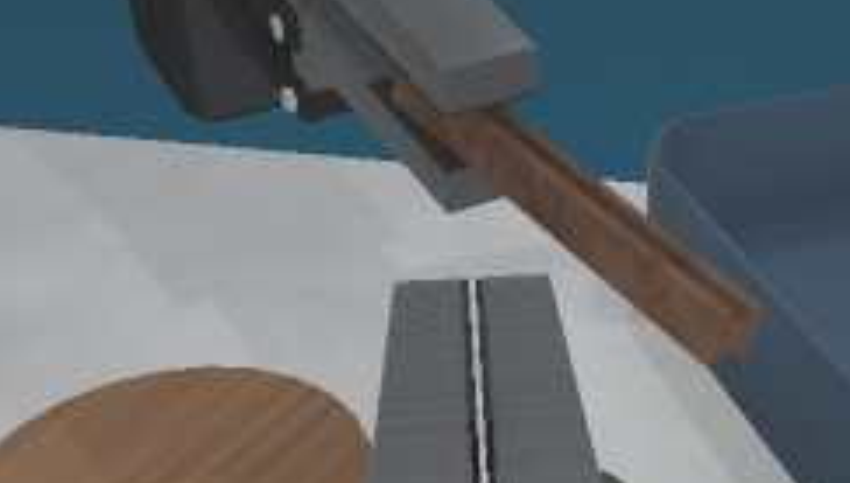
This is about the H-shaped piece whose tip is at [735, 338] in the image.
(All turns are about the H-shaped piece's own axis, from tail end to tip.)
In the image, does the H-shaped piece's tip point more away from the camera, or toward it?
toward

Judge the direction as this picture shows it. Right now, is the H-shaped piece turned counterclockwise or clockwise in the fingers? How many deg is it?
15° clockwise
